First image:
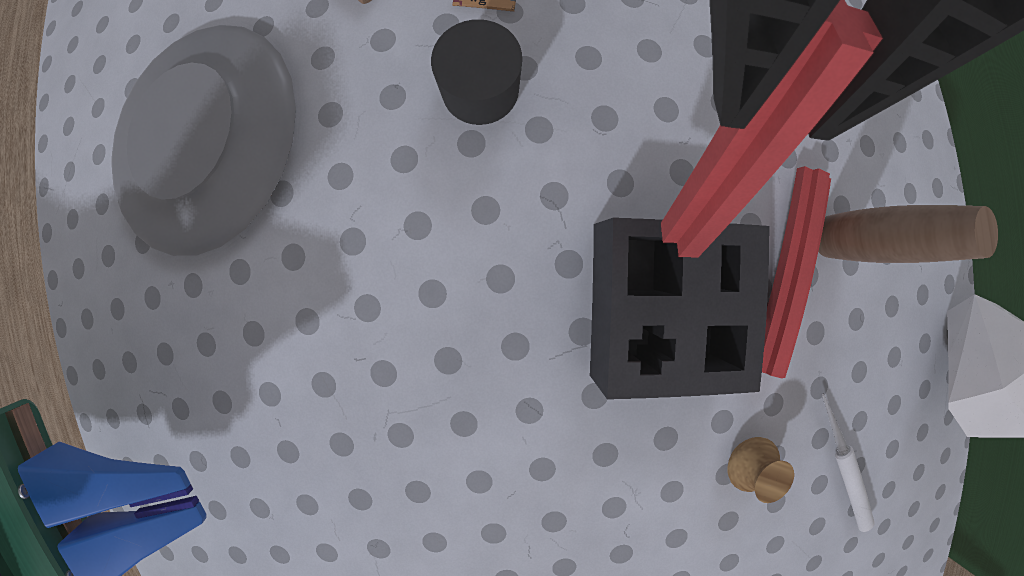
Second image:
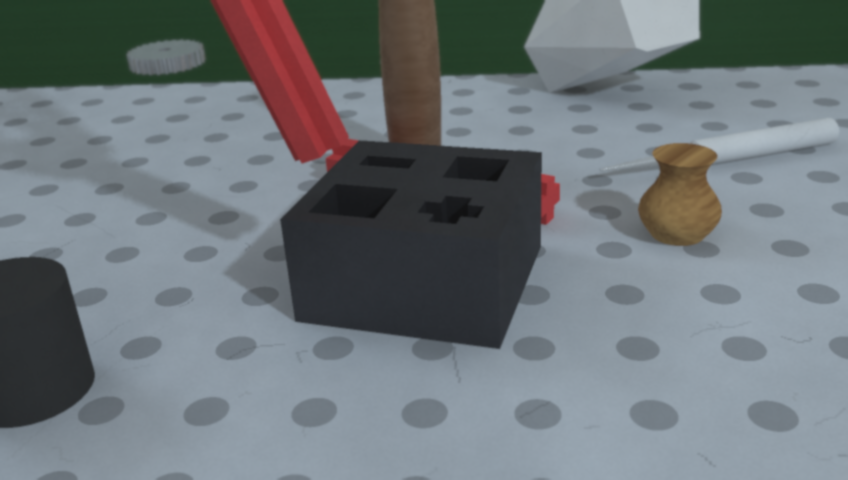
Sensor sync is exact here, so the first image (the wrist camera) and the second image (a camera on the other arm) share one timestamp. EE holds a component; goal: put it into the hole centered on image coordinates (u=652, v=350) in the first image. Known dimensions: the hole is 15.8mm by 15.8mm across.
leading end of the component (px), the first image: (685, 233)
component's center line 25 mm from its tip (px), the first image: (716, 193)
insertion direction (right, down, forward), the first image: [-0.02, -0.07, 1.00]
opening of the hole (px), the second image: (450, 208)
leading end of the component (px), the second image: (322, 149)
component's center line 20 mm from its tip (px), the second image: (287, 81)
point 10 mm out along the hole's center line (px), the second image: (449, 172)
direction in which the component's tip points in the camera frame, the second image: [0.40, 0.84, 0.36]
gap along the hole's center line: 11.8 mm
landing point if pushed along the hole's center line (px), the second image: (326, 189)
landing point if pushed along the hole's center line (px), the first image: (671, 235)

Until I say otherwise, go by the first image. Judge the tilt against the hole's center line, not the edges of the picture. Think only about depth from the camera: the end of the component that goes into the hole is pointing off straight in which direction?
Away from the camera

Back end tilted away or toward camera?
toward

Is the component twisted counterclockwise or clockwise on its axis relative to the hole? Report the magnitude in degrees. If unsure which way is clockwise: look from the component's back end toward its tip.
0 degrees

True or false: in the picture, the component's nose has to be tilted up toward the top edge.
True

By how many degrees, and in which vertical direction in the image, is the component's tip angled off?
20° down
